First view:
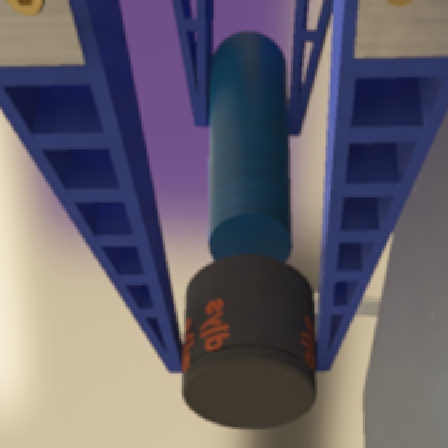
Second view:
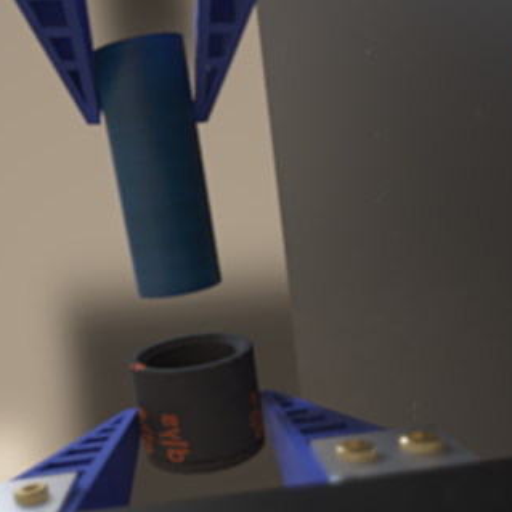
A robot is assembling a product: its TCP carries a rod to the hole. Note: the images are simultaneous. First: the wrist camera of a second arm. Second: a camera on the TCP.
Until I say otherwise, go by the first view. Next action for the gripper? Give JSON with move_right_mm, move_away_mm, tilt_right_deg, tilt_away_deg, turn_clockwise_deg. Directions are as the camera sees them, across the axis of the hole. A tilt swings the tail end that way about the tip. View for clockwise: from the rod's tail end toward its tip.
{"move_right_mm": 0.0, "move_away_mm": -0.8, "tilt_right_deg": 1, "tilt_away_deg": 0, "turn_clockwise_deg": 0}
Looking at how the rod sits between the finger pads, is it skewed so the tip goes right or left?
Right
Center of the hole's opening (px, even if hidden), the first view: (250,300)
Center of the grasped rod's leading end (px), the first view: (250,247)
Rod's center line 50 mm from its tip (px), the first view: (249,85)
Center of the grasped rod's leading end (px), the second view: (179,287)
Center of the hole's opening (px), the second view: (190,350)
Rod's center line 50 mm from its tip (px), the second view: (140,65)
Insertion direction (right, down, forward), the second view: [0.17, 0.95, 0.25]
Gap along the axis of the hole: 16 mm
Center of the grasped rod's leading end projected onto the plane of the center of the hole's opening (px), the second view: (189,349)
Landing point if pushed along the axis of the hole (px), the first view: (250,302)
